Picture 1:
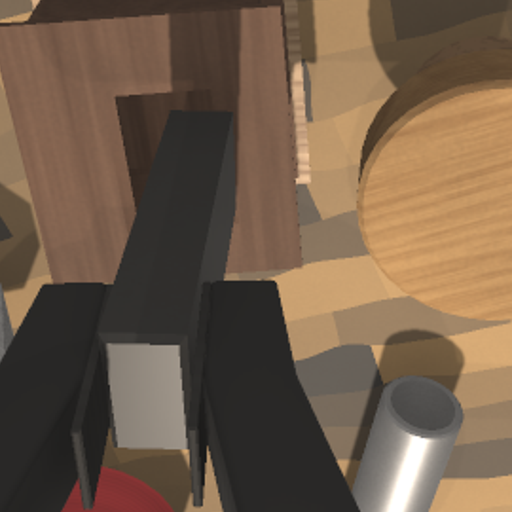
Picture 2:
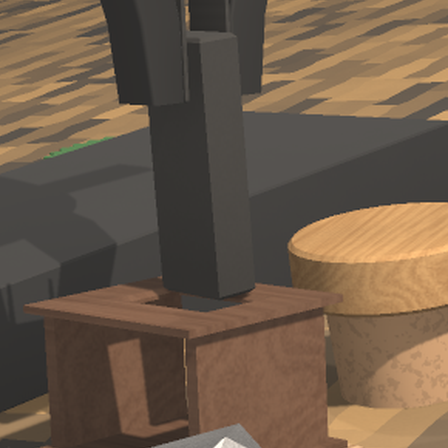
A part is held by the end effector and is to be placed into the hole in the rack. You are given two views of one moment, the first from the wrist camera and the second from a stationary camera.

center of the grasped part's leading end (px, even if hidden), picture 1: (204, 157)
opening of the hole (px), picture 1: (172, 159)
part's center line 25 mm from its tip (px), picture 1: (182, 251)
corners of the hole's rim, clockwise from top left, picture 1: (113, 98), (210, 91), (226, 215), (136, 221)
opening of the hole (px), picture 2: (191, 298)
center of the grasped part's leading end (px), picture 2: (209, 291)
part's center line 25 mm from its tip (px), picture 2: (199, 169)
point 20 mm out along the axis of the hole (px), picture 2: (186, 199)
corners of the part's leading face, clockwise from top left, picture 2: (169, 290), (198, 282), (250, 292), (220, 300)
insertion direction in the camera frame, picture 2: [0.05, 0.98, 0.20]
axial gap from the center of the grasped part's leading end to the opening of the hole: 0.0006 m
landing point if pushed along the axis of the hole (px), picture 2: (209, 293)
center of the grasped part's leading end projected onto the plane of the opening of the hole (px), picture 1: (205, 155)
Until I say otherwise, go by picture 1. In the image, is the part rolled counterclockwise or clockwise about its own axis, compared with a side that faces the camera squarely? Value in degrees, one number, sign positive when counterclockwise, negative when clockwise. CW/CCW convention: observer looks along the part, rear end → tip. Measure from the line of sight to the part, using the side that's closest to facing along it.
+14
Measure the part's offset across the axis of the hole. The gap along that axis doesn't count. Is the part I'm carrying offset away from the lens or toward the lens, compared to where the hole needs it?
It's offset toward the lens.
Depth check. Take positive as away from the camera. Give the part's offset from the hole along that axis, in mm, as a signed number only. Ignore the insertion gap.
-1.6
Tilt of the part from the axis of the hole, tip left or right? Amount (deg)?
3° right
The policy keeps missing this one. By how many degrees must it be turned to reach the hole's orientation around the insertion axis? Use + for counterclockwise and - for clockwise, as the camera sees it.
4°
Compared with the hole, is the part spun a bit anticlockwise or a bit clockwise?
clockwise
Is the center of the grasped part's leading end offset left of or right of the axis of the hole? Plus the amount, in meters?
0.0050 m right
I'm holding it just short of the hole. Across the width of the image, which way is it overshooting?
To the right.
